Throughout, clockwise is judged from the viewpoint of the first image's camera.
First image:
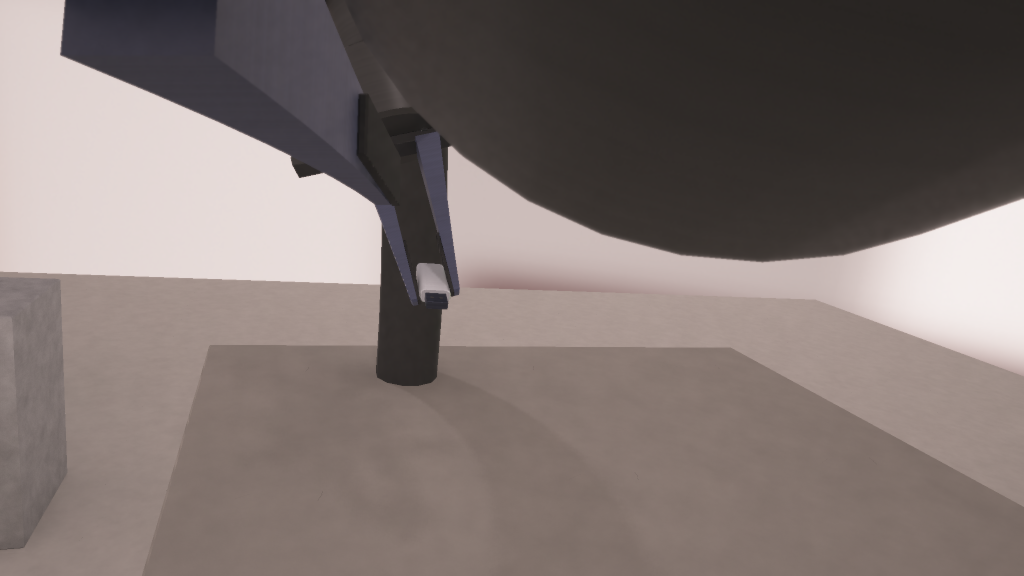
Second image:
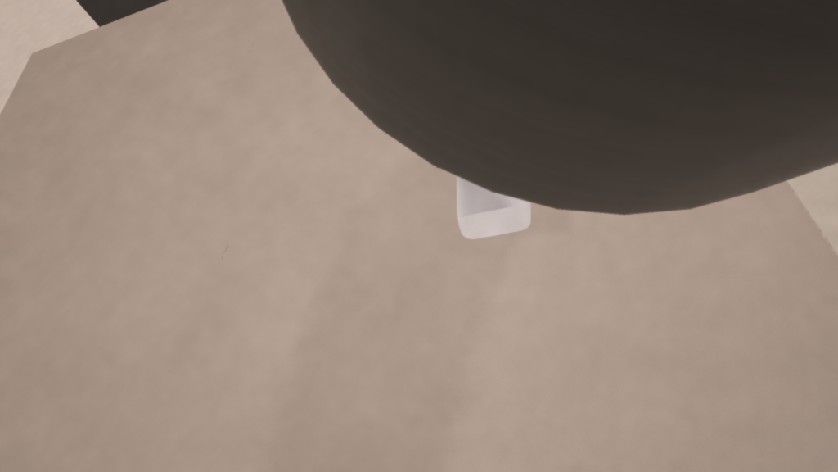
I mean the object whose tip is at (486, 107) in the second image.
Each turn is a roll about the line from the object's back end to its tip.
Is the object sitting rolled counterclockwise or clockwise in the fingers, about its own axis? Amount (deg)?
17.3° clockwise
